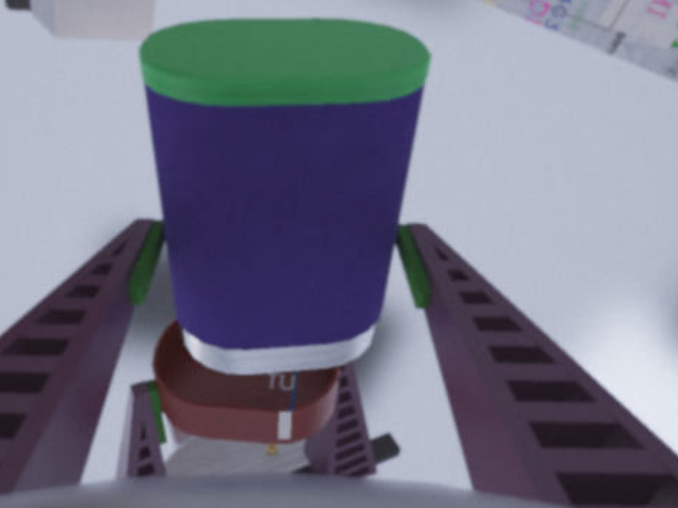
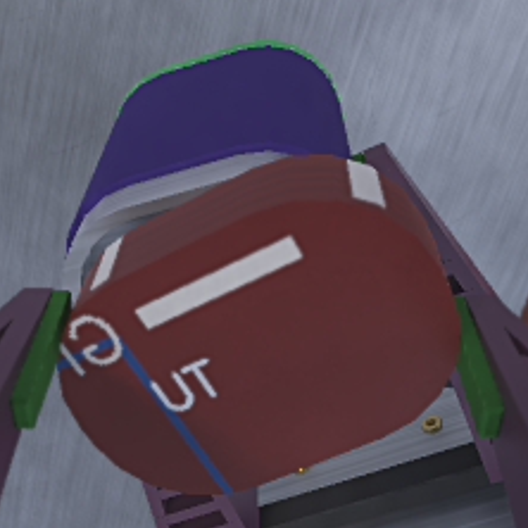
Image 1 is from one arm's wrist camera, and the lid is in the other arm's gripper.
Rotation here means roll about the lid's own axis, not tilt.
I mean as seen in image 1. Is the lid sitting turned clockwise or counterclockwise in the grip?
Clockwise

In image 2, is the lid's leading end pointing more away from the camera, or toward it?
Away

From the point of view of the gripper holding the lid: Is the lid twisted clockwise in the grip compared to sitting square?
No
